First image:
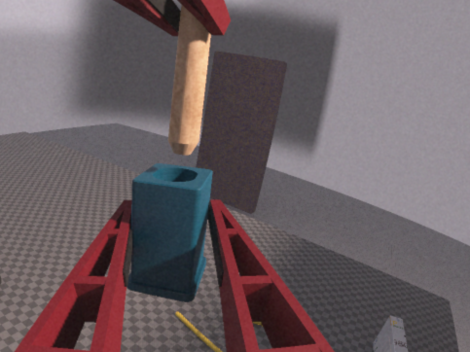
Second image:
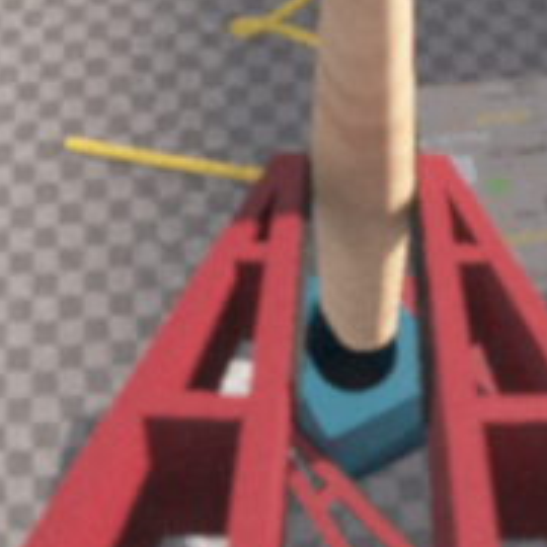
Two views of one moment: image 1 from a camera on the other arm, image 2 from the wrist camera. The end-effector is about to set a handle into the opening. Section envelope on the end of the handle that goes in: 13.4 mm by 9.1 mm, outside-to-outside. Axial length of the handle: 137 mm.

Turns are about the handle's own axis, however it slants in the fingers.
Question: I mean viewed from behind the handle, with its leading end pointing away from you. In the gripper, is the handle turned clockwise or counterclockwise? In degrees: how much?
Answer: 30 degrees counterclockwise

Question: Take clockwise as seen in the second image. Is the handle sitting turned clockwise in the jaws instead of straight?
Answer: No

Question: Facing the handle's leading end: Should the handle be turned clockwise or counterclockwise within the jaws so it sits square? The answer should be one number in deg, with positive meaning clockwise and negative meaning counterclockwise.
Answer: -30
